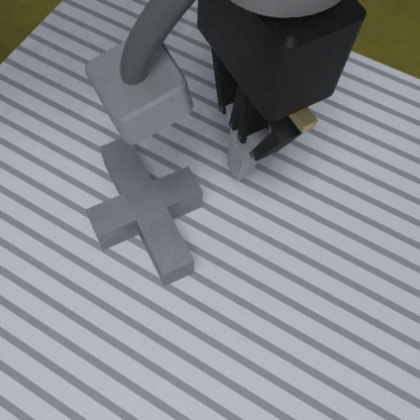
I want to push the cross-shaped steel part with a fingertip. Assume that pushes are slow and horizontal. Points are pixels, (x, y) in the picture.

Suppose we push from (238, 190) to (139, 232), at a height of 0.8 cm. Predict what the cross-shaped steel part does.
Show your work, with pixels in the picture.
In the picture, it goes mostly left.
The center of mass is at (145, 208).
The push's line passes below the center of mass.
Pushing left, below the center of mass, turns it clockwise.
Answer: It slides, and turns clockwise by about 20° (seen from above).
